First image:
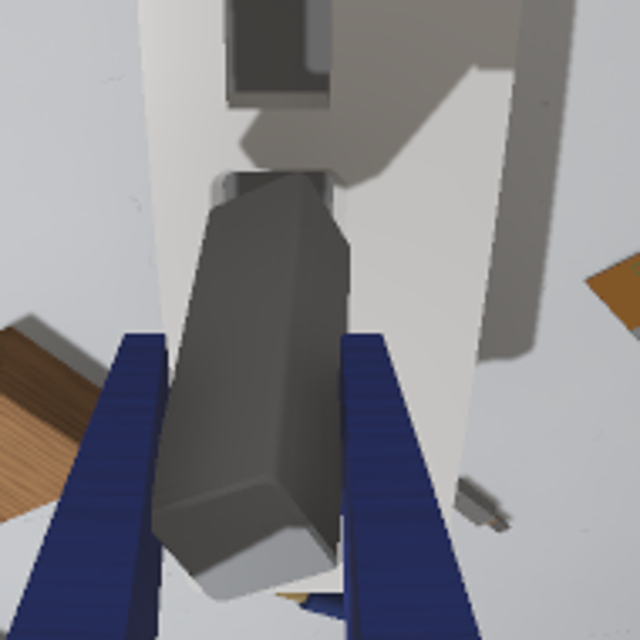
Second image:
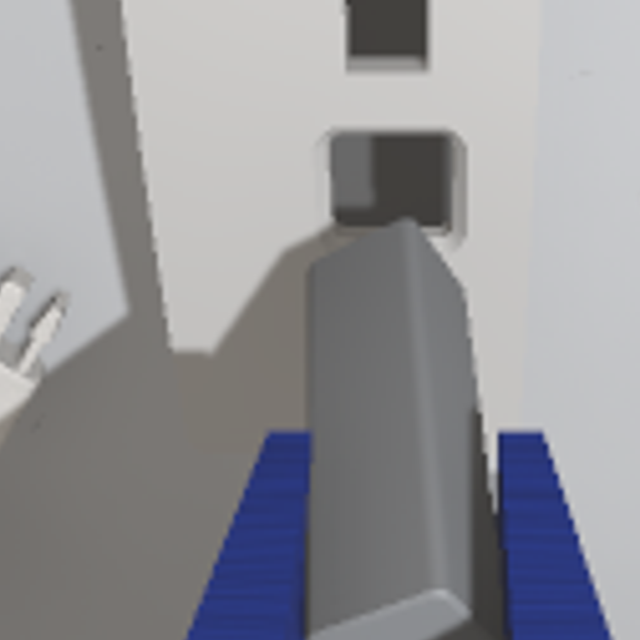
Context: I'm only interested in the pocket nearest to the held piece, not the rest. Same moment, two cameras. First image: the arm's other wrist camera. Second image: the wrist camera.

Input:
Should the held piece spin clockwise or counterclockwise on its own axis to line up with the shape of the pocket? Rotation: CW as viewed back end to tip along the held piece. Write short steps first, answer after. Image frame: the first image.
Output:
Across its tip, its midline runs from (235, 249) to (326, 211)
Matched to the pocket, that would run from (228, 228) to (332, 233)
So it's rolled about 29° counterclockwise
Final answer: clockwise
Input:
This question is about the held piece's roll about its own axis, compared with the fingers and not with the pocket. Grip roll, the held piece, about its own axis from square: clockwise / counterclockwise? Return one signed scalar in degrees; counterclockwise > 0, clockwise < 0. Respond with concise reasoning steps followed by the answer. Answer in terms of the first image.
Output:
Across its tip, its midline runs from (235, 249) to (326, 211)
Square in the fingers, that would run from (228, 229) to (332, 232)
So it's rolled about 28° counterclockwise
Final answer: 28
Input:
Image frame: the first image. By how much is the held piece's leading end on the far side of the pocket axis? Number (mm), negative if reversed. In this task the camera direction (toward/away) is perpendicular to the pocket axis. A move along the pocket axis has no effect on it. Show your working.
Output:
The first image: tip at (280, 230), pocket at (278, 223)
The second image: tip at (387, 278), pocket at (391, 194)
Let g be the gap along the axis, d the offset away from the first image's camera, and s the offset to the right in the first image
s ≈ 0.3 mm
In the first image it looks 1.1 mm out along the axis: 0.6 g + 0.8 d = 1.1
In the second image it looks 12.1 mm out along the axis: 0.52 g - 0.85 d + 0.05 s = 12.1
Solving: g = 11.5 mm, d = -7.2 mm
Final answer: -7.2
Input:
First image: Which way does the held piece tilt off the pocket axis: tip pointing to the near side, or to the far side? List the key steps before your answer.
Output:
If it were straight, the held piece would be seen about 37° from end-on
It's seen about 34° from end-on
Its back end leans 37 - 34 = 3° to the near side, so its tip points to the far side
Final answer: far side
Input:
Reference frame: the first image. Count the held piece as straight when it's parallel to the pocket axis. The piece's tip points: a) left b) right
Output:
b
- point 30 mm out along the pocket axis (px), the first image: (278, 347)
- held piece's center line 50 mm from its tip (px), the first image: (251, 460)
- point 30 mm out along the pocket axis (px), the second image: (383, 317)
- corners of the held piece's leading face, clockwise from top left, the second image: (309, 264), (409, 216), (463, 293), (367, 336)
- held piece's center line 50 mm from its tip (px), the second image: (404, 555)
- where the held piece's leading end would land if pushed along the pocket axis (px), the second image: (389, 234)
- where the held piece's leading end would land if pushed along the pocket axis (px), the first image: (280, 188)
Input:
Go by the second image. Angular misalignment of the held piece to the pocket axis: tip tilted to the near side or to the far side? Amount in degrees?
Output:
near side, 3 degrees
